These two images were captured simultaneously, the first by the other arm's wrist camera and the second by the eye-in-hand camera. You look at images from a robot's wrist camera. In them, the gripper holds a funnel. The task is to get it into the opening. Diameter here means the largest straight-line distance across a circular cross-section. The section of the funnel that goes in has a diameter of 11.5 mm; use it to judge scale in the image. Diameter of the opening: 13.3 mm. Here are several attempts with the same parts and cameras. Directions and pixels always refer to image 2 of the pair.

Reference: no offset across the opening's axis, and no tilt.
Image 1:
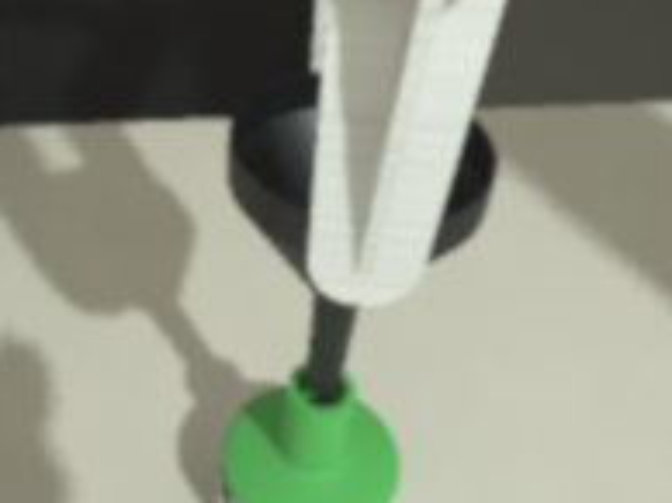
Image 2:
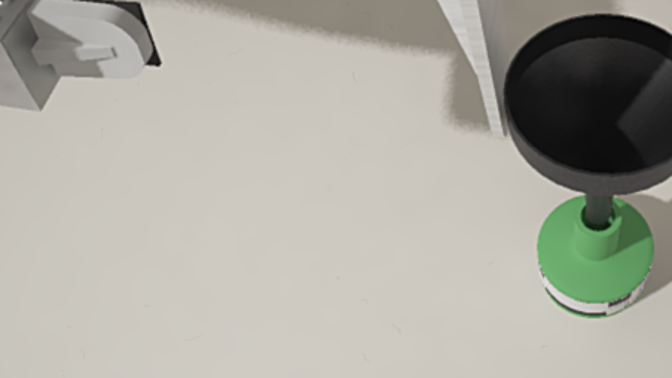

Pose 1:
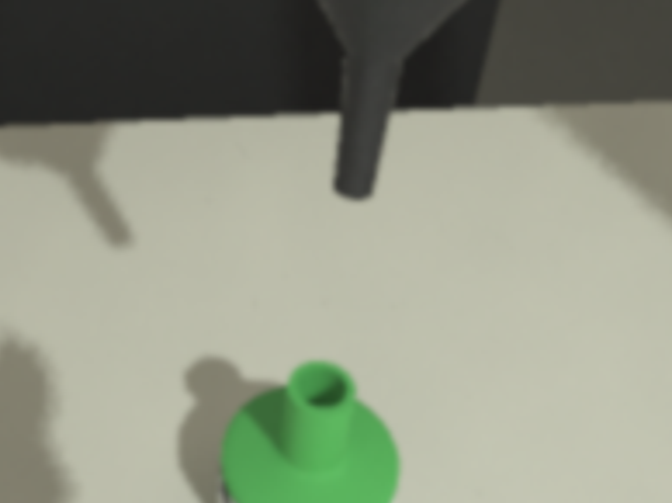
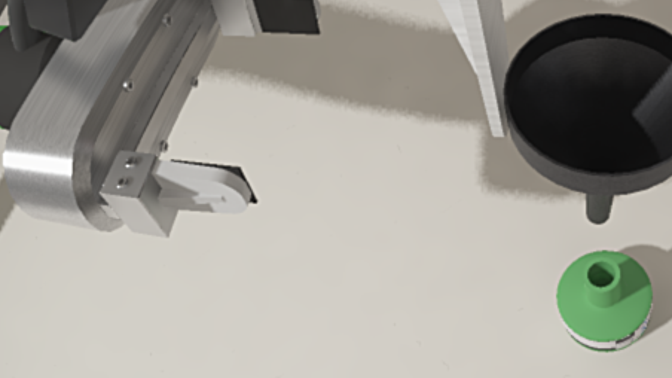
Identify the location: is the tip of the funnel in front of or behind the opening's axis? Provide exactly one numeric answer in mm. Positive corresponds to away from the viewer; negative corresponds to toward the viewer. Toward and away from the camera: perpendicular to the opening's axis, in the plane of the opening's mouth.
-0.4
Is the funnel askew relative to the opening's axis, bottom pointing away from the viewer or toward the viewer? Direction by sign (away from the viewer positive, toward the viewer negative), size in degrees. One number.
1
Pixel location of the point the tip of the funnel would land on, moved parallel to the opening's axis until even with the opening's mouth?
(606, 274)

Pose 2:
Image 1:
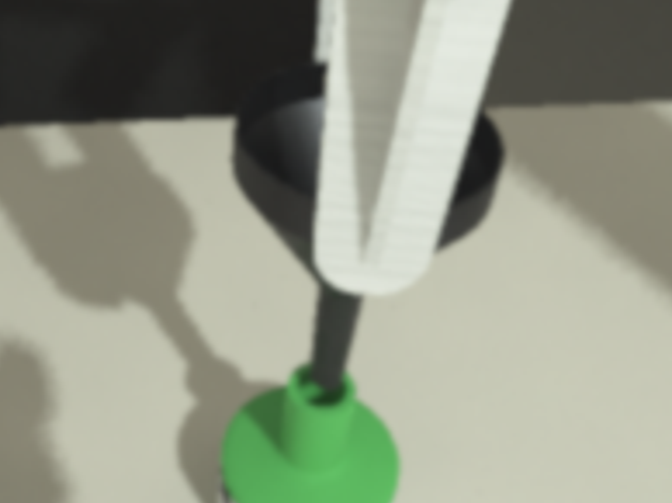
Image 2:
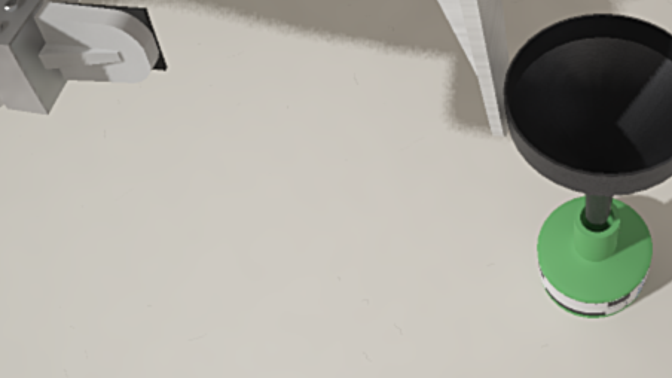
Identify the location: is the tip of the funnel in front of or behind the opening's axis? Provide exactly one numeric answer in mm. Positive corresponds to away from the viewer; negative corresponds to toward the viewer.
-0.7
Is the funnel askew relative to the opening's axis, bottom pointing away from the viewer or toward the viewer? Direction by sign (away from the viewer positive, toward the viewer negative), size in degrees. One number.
0
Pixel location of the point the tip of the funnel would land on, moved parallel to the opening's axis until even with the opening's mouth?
(597, 218)
